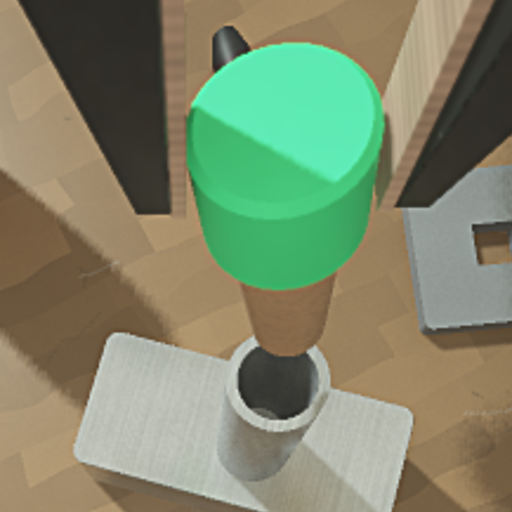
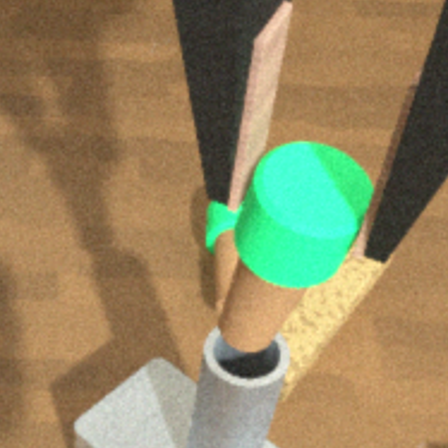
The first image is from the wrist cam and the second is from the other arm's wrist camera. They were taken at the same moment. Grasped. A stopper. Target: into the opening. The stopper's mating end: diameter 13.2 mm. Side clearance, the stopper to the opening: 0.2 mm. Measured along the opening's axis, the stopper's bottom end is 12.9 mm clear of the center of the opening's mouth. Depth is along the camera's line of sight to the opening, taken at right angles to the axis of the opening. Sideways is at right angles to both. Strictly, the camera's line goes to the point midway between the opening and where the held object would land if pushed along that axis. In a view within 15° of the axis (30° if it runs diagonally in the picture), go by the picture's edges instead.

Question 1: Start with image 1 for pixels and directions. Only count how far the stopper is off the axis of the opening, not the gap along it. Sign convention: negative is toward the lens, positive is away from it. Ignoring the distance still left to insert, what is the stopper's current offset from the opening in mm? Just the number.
4

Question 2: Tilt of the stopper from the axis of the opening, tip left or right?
Right
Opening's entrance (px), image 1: (277,380)
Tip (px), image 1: (288,322)
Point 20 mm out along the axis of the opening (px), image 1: (295,333)
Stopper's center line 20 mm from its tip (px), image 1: (285,247)
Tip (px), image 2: (246,327)
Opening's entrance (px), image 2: (246,352)
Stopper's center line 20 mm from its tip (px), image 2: (276,265)
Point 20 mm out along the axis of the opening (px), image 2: (262,286)
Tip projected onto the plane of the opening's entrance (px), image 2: (237,367)
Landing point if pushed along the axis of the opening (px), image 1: (277,353)
